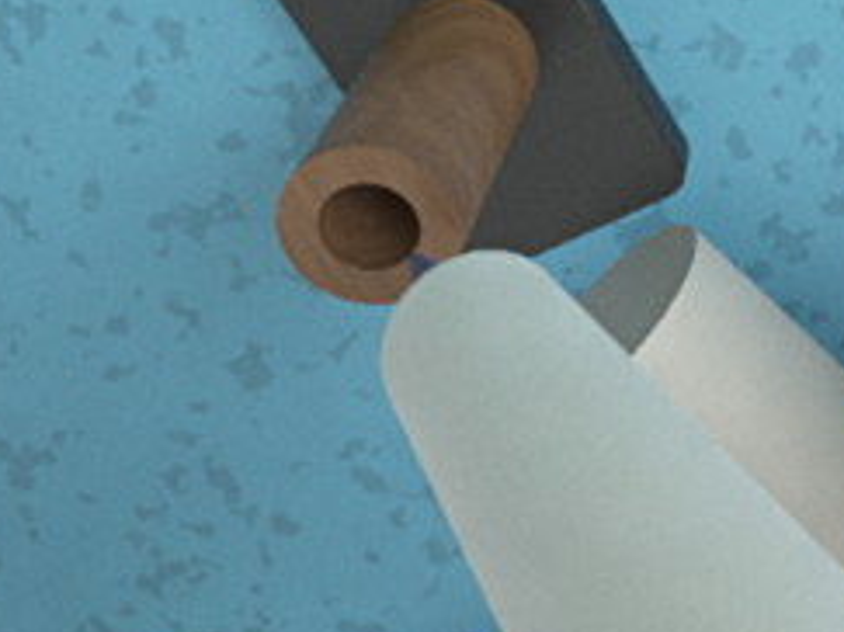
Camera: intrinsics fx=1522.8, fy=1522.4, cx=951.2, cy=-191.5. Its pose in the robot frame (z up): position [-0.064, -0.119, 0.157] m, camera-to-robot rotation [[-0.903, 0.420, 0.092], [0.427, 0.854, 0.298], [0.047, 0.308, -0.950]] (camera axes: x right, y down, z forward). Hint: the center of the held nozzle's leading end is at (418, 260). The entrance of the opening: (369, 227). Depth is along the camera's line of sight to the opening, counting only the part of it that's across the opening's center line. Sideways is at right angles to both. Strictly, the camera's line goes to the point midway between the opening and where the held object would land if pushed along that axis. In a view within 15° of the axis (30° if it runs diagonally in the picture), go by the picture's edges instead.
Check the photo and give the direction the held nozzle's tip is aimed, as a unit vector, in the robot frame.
[0.52, 0.08, -0.85]
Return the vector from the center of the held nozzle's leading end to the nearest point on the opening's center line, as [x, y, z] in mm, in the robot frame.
[3.3, -3.9, 0.0]
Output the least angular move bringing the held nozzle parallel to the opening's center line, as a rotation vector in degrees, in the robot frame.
[-5, 31, 0]
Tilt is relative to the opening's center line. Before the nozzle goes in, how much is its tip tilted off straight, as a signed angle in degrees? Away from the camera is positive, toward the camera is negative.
+29°
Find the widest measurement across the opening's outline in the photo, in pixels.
105 px
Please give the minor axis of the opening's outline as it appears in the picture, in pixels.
87 px
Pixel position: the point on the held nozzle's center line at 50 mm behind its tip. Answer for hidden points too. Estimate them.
(562, 461)
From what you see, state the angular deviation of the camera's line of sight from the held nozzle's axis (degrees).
17°
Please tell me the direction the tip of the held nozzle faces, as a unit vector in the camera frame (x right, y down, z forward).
[-0.48, 0.02, 0.88]
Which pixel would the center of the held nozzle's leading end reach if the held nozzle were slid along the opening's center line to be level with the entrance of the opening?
(425, 246)
